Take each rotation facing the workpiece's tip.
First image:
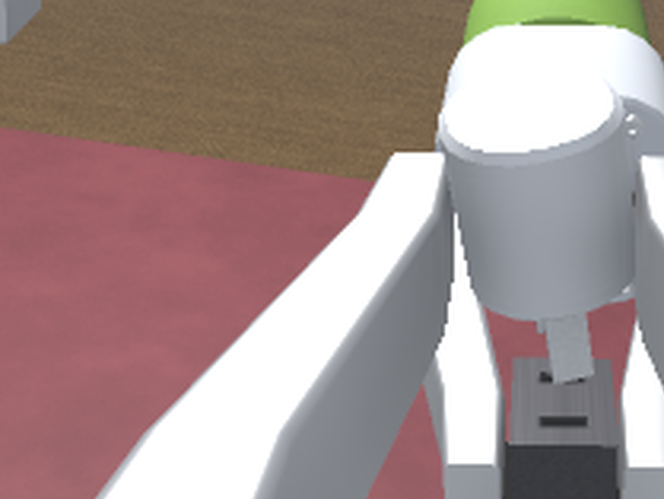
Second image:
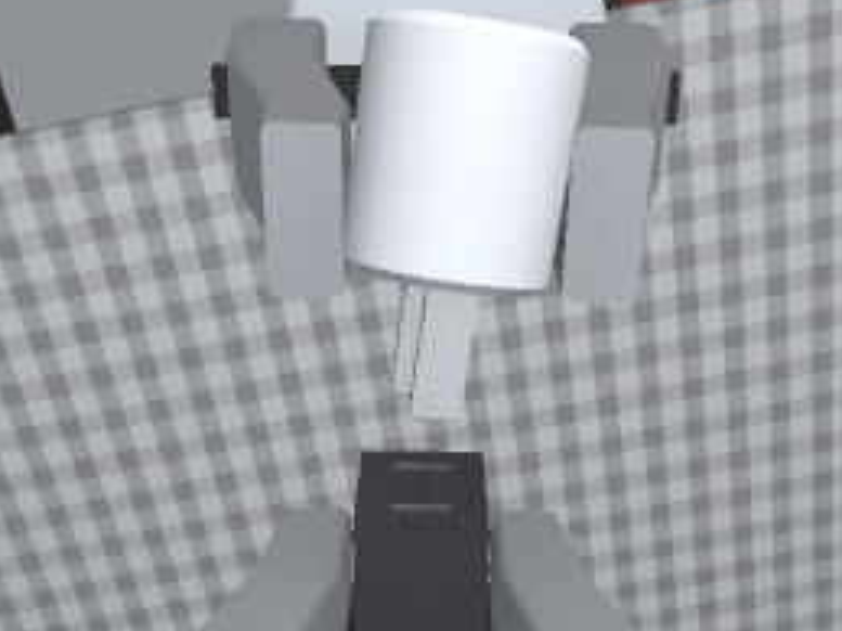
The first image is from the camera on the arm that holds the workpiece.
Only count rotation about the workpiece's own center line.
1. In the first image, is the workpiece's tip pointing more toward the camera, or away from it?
Away

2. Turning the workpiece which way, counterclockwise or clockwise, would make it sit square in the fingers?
Counterclockwise

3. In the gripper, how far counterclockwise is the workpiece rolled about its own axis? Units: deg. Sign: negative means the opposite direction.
-11.8
